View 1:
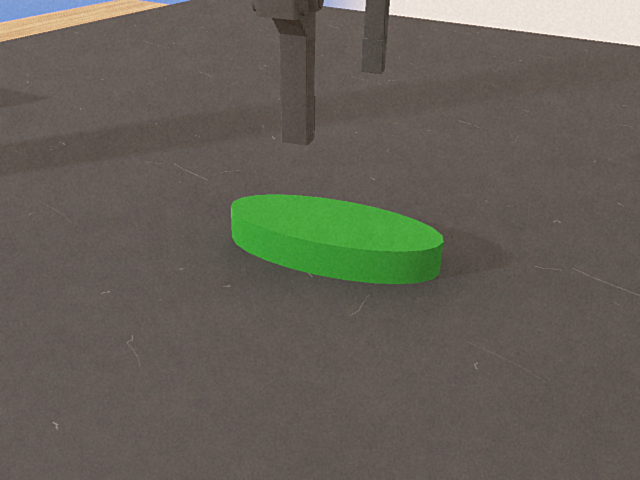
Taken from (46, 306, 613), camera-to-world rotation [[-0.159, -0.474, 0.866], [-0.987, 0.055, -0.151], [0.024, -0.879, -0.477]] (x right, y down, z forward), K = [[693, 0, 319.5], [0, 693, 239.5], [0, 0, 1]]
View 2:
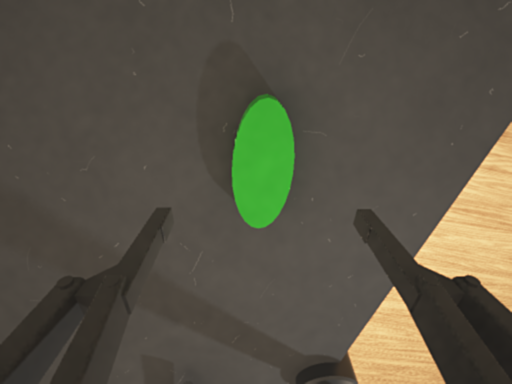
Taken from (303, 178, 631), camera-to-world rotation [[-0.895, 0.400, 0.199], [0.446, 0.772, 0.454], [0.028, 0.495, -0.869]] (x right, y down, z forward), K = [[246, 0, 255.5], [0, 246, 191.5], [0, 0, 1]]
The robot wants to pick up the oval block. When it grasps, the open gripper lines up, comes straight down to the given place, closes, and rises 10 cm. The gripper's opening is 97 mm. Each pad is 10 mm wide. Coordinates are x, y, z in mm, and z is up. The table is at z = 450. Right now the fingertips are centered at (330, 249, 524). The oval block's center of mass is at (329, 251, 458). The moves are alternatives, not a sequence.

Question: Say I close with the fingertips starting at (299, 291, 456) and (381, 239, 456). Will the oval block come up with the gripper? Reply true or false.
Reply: true

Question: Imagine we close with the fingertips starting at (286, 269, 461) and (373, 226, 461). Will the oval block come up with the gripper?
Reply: Yes

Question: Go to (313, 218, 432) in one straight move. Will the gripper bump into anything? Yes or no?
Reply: Yes

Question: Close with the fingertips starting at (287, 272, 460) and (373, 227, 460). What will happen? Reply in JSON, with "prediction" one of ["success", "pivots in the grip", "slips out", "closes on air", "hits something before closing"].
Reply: {"prediction": "success"}

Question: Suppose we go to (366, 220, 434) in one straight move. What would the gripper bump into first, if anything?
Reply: The oval block

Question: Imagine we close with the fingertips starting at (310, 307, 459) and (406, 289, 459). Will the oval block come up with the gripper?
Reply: No

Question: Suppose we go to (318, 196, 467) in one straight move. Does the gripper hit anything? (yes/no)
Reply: no

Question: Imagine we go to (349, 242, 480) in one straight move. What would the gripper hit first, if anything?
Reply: Nothing

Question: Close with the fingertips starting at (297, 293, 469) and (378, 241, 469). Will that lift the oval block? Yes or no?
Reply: No

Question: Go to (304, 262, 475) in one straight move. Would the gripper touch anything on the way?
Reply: No
